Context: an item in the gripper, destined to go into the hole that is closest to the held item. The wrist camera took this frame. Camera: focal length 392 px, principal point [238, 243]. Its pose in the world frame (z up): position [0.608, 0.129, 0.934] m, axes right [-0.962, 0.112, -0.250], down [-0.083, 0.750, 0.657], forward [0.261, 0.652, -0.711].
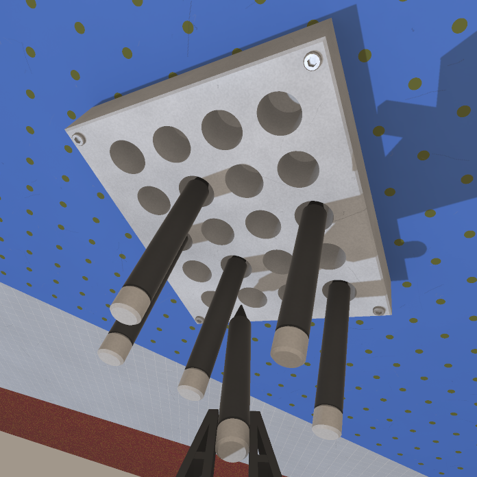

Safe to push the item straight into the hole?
No. Swing the item's rear end 7 deg left and 24 deg to the far side, pivoting on its leading end. Move the item 4.5 mm right. Then guide it straight in.

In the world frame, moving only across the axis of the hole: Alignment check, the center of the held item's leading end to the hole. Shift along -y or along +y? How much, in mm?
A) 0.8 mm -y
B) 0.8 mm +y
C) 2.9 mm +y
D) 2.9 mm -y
C

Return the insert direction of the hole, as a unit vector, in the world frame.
[0.00, 0.00, -1.00]

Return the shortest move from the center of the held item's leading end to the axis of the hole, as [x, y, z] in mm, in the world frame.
[-3.8, 2.9, 0.0]

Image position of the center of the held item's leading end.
[241, 305]

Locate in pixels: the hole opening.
[252, 297]

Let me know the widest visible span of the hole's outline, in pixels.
30

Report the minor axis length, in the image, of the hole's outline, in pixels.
19

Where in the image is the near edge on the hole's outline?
[255, 288]

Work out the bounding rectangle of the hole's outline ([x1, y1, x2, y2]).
[237, 287, 267, 307]

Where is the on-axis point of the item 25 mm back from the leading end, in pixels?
[239, 331]

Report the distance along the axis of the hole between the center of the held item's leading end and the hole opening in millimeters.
8.5 mm

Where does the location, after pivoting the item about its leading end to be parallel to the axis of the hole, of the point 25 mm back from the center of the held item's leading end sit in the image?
[228, 345]

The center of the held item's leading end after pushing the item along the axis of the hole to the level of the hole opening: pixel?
[245, 293]
